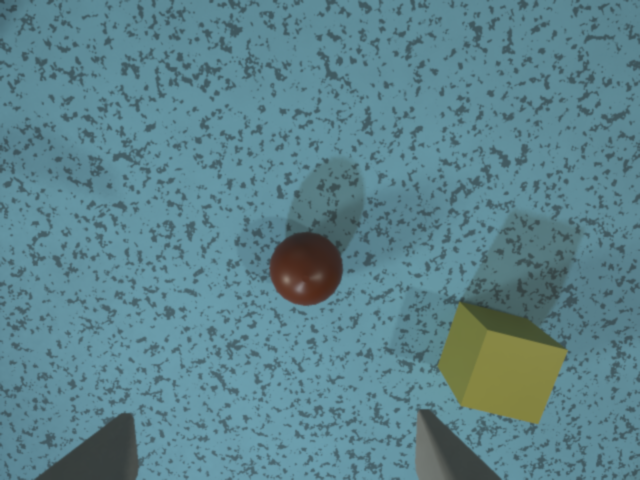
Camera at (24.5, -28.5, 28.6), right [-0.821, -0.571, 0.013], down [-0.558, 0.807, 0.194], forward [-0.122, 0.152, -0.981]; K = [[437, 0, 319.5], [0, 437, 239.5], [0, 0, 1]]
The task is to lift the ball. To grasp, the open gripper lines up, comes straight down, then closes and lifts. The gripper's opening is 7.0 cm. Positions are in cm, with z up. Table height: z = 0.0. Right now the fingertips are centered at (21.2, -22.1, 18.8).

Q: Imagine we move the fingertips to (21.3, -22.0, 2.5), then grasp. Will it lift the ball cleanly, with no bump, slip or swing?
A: Yes

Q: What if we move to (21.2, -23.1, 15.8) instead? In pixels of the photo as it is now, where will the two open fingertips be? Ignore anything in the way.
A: (190, 357) and (412, 354)

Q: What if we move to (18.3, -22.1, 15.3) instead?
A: (254, 418) and (461, 415)
